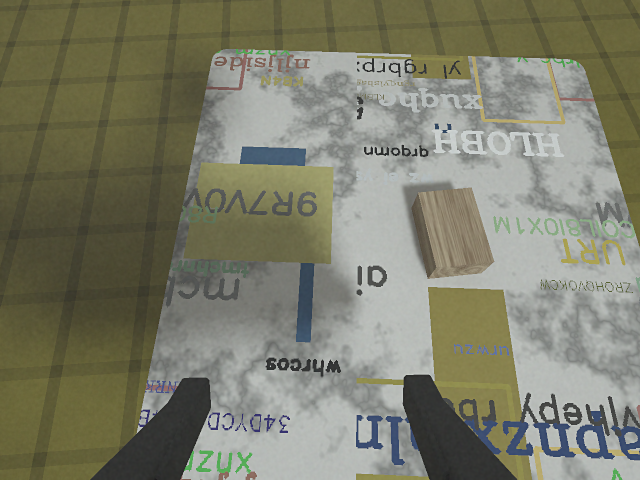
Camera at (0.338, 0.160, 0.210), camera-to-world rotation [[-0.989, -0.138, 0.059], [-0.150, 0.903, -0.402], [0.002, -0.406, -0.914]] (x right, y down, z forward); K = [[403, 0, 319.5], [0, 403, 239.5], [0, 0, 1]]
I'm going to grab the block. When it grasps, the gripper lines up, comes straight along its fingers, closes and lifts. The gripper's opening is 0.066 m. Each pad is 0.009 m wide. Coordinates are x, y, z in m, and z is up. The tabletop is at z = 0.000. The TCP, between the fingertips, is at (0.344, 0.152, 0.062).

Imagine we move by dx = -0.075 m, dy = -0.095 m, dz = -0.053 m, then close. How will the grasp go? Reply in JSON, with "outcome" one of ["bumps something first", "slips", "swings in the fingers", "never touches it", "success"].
{"outcome": "success"}
